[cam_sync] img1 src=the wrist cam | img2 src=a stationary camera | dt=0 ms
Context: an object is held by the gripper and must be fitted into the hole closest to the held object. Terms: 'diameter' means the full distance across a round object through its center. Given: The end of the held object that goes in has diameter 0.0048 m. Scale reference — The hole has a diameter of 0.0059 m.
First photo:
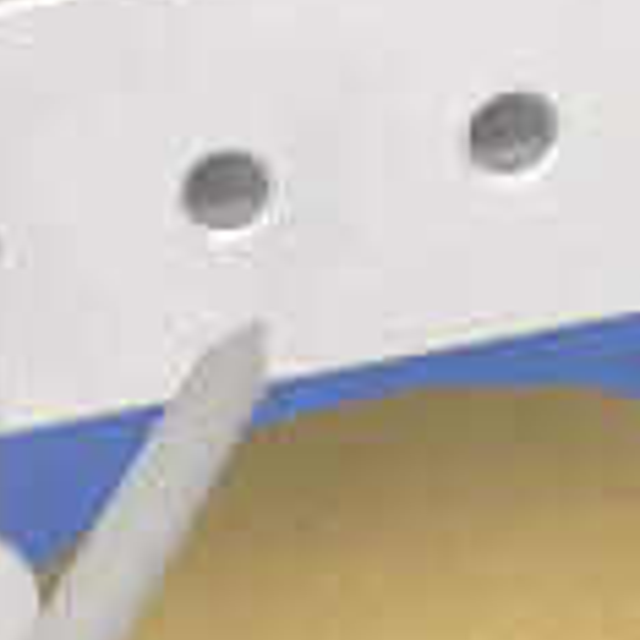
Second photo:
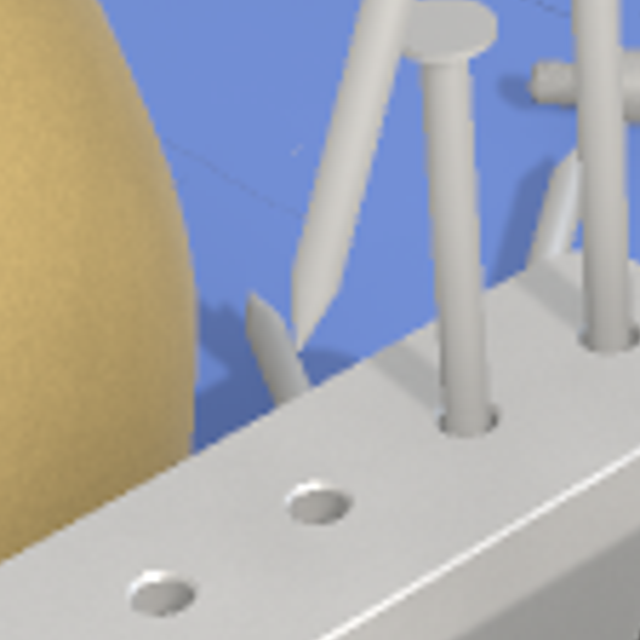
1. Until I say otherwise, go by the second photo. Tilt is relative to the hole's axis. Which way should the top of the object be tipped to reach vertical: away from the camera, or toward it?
toward
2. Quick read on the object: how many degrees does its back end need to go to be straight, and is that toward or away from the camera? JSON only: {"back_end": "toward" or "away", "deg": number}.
{"back_end": "toward", "deg": 9}
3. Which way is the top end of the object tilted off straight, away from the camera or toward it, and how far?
Away from the camera, 9 degrees
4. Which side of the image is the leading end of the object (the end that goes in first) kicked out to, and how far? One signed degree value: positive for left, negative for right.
18°
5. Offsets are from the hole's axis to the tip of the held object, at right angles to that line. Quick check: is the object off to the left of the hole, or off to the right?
It's off to the left.
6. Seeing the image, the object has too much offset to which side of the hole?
The left
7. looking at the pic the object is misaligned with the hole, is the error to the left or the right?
to the left
